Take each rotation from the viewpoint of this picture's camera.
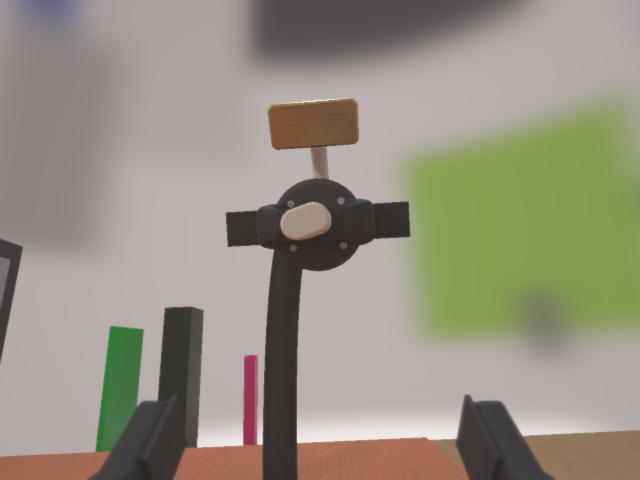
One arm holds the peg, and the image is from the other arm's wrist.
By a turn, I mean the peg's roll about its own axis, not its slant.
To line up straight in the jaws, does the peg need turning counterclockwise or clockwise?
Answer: Clockwise

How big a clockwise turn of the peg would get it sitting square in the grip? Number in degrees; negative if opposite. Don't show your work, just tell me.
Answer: 16.3
